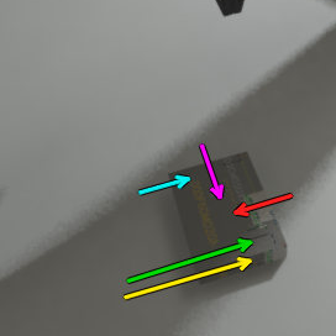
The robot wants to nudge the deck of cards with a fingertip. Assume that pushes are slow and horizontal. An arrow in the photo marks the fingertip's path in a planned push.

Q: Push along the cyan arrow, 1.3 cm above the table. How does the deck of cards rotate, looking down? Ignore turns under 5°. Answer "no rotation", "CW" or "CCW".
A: CW

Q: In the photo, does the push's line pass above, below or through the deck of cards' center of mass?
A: Above it

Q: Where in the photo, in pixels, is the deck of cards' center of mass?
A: (225, 213)

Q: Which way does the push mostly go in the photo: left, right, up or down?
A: right
